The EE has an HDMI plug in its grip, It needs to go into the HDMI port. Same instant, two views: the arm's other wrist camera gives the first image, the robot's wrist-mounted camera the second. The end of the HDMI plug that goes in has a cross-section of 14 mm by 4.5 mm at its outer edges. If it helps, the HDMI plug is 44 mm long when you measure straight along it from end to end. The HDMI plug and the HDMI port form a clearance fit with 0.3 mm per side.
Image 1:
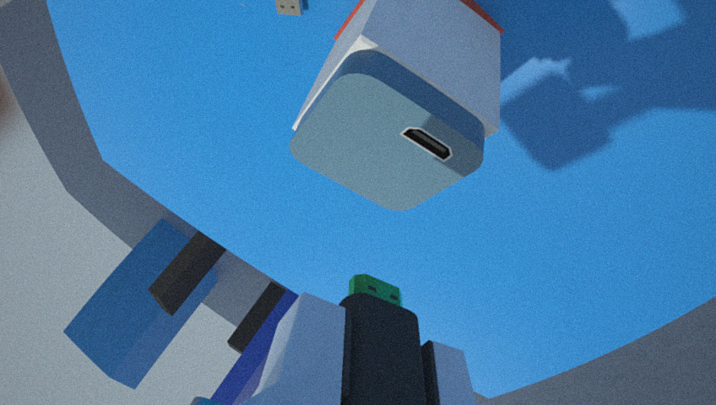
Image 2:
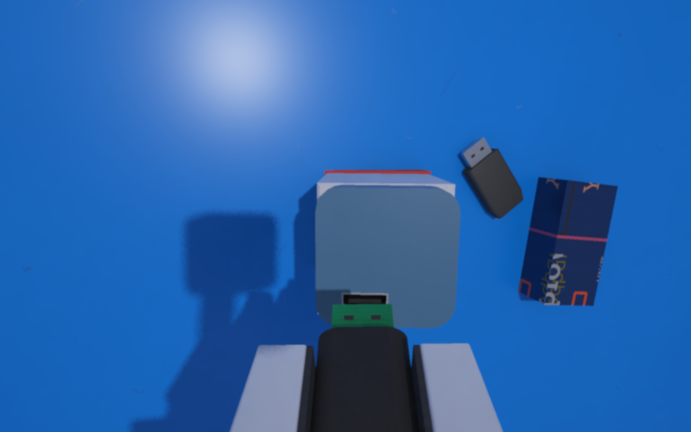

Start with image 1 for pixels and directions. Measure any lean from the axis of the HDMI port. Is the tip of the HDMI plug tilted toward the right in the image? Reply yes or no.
no
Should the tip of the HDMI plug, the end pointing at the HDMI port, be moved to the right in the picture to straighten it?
Yes
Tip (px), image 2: (362, 310)
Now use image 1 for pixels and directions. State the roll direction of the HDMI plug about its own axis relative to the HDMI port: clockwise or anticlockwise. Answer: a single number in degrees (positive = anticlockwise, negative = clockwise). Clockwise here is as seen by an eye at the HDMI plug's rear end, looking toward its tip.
2
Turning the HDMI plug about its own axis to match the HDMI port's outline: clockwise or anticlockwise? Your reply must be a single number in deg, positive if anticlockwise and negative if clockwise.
-2
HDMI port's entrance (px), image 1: (429, 143)
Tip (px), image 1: (377, 285)
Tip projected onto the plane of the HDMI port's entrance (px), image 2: (360, 265)
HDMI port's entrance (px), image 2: (364, 301)
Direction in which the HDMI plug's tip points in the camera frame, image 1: [0.02, -0.58, 0.81]
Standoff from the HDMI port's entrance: 38.5 mm
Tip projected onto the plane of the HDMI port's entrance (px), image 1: (407, 165)
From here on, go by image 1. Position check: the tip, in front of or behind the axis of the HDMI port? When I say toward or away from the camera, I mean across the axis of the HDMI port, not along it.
Behind
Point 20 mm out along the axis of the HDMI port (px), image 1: (416, 203)
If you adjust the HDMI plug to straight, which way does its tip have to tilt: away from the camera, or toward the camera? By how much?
Toward the camera, 23 degrees
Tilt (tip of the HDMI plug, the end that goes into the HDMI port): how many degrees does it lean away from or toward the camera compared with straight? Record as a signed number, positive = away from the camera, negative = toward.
23°
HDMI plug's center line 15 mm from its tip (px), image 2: (363, 364)
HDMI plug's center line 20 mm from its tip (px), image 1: (379, 352)
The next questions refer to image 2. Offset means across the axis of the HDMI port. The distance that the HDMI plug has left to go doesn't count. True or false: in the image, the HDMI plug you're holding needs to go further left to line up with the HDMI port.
False
